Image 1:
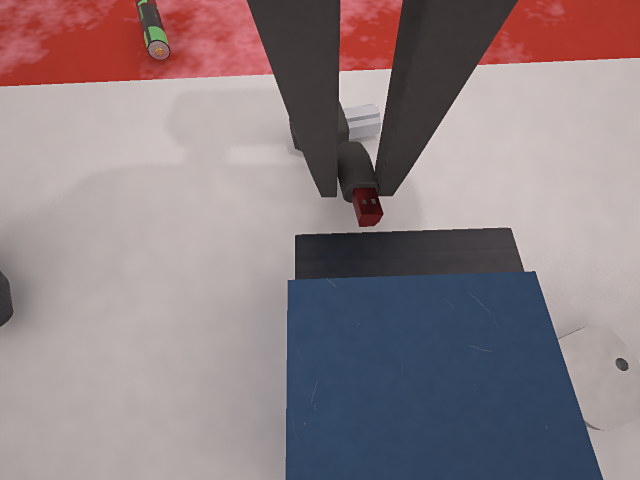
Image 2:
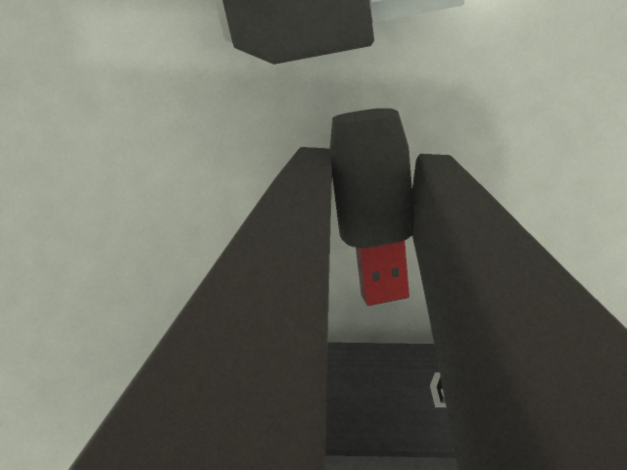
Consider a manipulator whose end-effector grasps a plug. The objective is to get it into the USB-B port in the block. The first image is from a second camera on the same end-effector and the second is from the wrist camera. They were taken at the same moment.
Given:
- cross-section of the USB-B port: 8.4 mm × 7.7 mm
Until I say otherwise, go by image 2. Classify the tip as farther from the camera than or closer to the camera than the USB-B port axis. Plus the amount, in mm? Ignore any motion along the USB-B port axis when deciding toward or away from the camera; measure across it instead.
farther, 4.0 mm

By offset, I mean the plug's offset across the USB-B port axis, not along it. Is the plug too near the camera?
No

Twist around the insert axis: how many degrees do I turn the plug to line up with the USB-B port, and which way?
10.8°, clockwise

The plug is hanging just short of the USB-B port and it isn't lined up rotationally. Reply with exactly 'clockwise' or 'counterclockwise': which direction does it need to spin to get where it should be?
clockwise

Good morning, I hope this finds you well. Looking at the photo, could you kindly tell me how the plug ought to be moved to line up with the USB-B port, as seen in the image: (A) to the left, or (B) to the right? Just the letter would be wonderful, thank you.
B

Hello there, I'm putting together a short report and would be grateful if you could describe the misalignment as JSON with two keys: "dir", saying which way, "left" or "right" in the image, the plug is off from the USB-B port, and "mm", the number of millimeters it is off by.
{"dir": "left", "mm": 15.7}

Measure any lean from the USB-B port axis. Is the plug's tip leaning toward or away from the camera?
It's leaning toward the camera.

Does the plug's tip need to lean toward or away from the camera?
It needs to lean away from the camera.

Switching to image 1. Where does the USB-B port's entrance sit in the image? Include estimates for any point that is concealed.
[425, 254]

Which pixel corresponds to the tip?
[369, 221]

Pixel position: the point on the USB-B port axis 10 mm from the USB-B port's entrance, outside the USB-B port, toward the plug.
[420, 225]

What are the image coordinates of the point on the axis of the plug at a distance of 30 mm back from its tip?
[351, 157]

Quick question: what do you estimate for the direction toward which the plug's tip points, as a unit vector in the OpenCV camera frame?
[0.18, 0.86, -0.49]

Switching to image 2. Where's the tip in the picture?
[382, 294]

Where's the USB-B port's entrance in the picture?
[459, 389]

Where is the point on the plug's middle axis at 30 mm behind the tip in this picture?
[367, 136]

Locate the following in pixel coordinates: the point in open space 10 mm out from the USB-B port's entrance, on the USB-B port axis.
[465, 345]

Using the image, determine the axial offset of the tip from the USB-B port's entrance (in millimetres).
16.3 mm

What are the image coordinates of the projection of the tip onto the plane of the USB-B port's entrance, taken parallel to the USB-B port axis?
[378, 365]

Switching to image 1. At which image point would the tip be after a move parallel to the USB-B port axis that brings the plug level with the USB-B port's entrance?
[374, 264]

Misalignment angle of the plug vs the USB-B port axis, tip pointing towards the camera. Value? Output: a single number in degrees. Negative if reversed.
1.6

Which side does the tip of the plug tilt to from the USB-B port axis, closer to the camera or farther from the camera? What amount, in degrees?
closer, 1.6°

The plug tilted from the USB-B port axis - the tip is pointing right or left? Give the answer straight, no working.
right

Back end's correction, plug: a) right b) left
a
